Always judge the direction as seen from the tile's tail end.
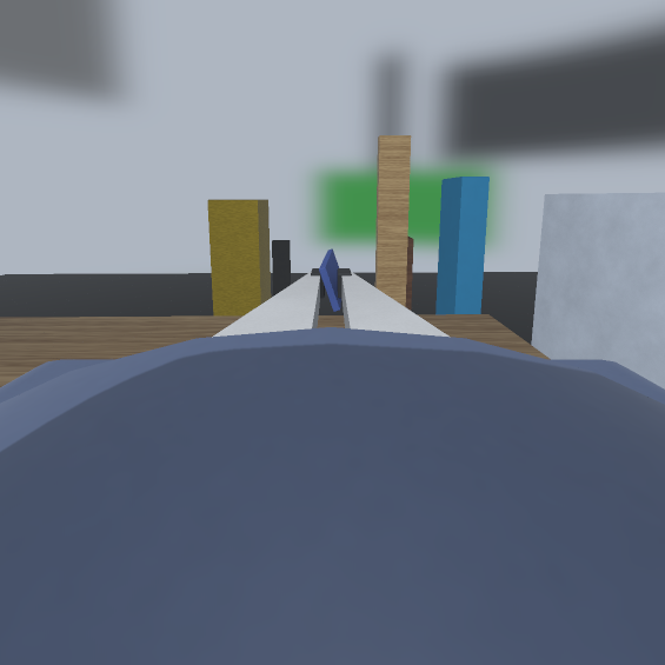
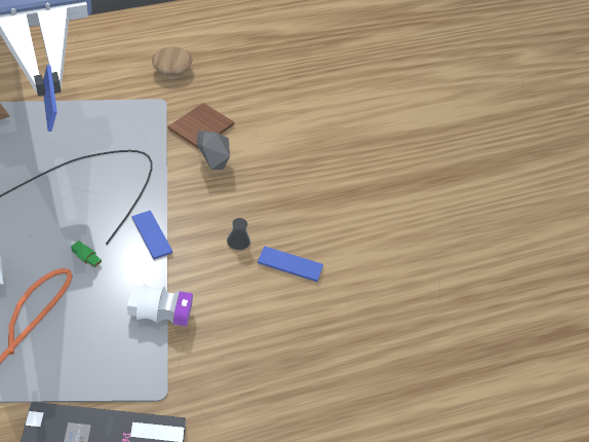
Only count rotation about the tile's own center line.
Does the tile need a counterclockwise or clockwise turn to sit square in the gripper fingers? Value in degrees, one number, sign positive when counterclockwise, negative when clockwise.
-19
